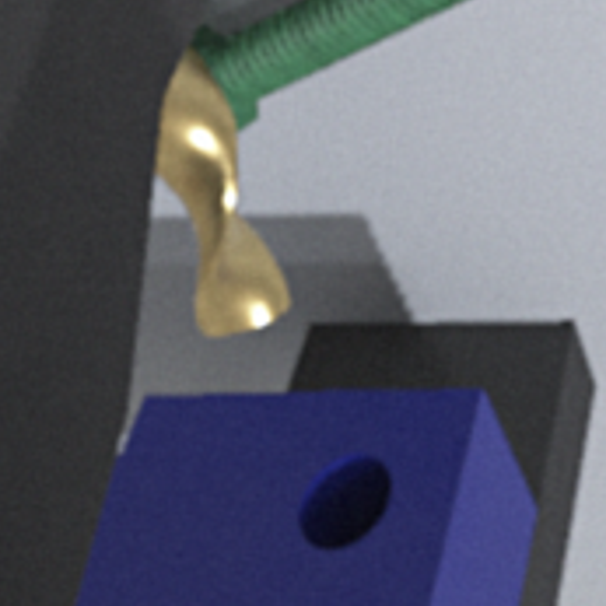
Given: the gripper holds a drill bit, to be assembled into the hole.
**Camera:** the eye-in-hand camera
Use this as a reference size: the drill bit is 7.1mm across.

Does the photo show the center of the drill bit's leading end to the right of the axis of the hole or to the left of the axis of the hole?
Right
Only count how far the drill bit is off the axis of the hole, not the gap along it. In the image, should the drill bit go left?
Yes
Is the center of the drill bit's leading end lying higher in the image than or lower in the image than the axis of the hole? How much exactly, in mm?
0 mm
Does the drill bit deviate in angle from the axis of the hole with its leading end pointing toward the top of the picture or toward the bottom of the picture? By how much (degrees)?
20° down
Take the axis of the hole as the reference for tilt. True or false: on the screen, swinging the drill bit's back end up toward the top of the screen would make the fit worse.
True
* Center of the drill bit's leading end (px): [246, 317]
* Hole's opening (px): [345, 501]
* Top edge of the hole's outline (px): [360, 453]
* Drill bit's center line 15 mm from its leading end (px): [199, 175]
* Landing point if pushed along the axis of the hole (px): [363, 499]
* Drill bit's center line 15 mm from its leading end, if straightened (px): [187, 225]
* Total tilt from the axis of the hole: 21°
